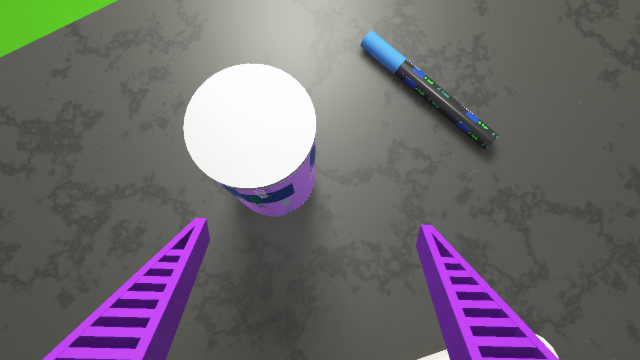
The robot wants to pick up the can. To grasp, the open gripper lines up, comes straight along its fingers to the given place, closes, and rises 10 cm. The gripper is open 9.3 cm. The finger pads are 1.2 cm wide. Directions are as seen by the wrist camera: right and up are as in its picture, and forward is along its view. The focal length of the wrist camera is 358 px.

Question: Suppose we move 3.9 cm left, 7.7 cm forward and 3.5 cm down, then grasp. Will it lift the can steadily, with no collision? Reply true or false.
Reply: false

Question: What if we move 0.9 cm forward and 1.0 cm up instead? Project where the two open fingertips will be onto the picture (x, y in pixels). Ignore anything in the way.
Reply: (214, 204) and (413, 210)

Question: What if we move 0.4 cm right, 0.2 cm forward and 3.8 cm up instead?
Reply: (219, 143) and (426, 150)

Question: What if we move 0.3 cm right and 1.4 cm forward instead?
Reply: (223, 225) and (416, 230)

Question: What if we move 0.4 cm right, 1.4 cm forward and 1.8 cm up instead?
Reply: (226, 187) and (418, 193)
